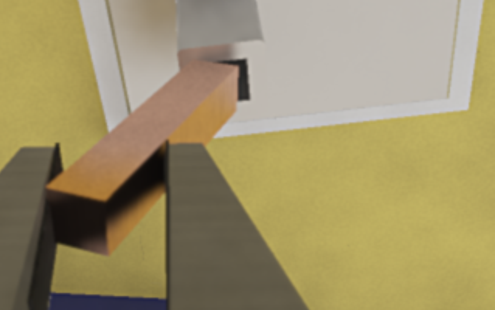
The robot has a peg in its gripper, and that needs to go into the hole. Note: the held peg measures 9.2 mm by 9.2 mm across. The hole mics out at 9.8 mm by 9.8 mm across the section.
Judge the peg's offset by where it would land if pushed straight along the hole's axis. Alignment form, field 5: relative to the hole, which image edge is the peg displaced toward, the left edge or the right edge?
Left edge

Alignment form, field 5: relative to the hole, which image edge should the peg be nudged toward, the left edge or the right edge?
Right edge

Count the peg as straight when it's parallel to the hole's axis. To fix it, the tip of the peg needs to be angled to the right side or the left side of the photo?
It needs to be angled to the left side.

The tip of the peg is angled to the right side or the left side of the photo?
It is angled to the right side.

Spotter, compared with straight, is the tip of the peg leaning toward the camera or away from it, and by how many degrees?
Away from the camera, 12°

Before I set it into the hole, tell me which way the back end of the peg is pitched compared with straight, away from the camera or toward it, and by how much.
Toward the camera by 12°

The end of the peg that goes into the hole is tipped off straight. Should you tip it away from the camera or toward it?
toward

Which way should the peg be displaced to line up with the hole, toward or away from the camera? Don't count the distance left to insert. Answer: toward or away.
away

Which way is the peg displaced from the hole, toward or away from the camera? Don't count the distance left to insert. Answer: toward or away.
toward

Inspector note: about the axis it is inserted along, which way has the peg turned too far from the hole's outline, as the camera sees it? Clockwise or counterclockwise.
clockwise
